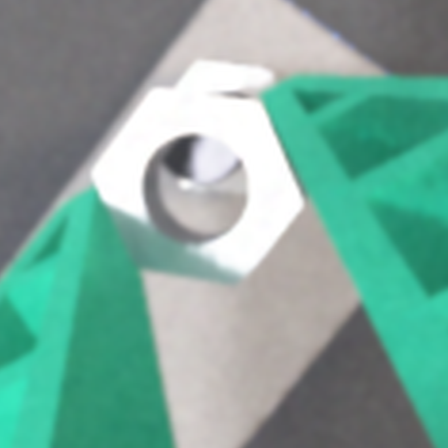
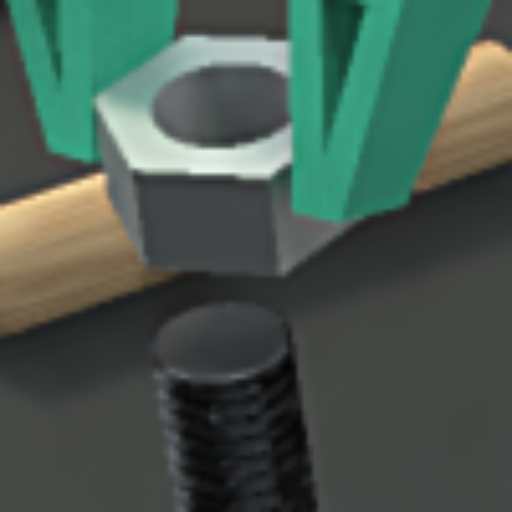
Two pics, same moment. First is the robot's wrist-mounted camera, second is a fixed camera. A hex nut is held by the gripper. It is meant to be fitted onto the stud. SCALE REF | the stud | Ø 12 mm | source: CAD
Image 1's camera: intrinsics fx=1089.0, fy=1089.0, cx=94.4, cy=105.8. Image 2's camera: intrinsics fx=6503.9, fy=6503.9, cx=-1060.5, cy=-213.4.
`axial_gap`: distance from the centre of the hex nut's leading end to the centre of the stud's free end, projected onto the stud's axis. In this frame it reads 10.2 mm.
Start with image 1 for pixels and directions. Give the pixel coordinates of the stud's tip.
(198, 138)

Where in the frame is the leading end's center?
(211, 180)

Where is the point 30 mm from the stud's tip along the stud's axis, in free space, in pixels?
(162, 152)

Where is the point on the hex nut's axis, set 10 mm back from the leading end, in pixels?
(195, 187)

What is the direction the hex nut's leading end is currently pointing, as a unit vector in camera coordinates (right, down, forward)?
[0.27, -0.01, 0.96]

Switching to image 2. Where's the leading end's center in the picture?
(239, 206)

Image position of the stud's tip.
(220, 339)

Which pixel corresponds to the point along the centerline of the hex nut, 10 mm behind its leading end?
(226, 107)

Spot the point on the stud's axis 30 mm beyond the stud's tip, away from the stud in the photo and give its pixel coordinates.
(172, 32)

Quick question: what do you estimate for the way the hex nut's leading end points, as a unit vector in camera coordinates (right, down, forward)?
[0.20, 0.84, 0.50]

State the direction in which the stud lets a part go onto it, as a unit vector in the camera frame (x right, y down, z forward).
[0.22, 0.87, 0.45]

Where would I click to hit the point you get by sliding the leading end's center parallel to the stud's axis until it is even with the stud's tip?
(254, 309)

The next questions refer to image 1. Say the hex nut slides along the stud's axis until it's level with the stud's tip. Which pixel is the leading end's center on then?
(220, 173)

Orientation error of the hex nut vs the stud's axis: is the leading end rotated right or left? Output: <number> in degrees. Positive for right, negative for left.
+3.3

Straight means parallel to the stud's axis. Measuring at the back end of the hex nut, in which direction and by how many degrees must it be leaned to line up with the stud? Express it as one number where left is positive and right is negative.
-3.3°

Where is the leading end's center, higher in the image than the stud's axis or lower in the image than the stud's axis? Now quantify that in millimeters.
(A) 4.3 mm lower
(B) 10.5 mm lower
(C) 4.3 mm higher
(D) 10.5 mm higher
A

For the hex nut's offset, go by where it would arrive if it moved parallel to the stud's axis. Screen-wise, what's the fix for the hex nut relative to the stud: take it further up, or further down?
Take it further up on the screen.

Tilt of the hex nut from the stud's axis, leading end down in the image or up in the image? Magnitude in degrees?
down, 0.1 degrees

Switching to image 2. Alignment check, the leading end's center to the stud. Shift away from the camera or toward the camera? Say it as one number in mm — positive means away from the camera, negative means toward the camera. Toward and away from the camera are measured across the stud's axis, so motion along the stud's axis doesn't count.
-3.9

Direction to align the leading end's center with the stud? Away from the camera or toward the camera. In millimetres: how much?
toward, 3.9 mm
